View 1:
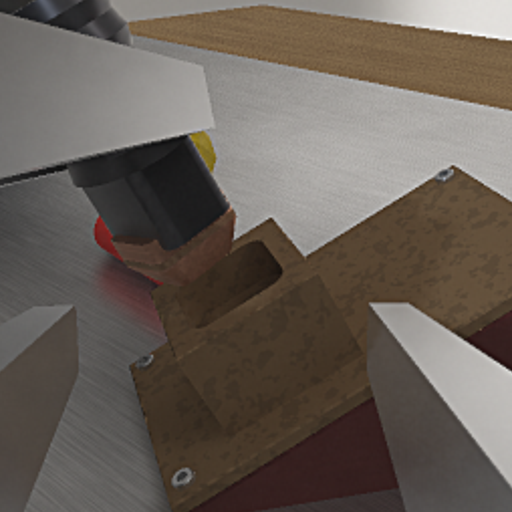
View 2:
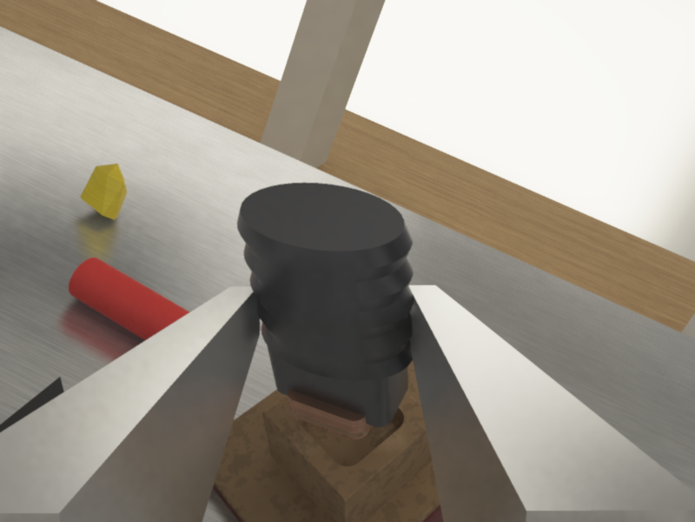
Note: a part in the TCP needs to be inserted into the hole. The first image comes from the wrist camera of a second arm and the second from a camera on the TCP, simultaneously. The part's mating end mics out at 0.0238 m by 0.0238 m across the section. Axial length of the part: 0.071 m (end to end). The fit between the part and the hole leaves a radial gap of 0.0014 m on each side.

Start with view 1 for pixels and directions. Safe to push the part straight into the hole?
Not yet. Tilt the part's tail end 6.9° toward the viewer, pivoting on its tip. Twist it 22.2° clockwise, as seen from its tail end. Move the part 4.2 mm to the right and 2.6 mm away from the viewer. Then slide it straight in.

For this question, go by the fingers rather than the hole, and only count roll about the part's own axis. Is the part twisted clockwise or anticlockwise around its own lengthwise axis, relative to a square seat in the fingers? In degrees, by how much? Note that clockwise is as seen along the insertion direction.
Clockwise, 26.1°
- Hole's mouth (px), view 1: (227, 282)
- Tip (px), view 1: (195, 265)
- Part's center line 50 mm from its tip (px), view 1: (84, 84)
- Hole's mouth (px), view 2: (349, 416)
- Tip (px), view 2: (345, 411)
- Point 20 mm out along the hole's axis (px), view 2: (349, 378)
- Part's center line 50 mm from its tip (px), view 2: (328, 283)
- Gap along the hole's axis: 10.1 mm
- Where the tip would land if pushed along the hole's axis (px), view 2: (345, 429)
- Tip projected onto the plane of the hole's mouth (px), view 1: (215, 295)
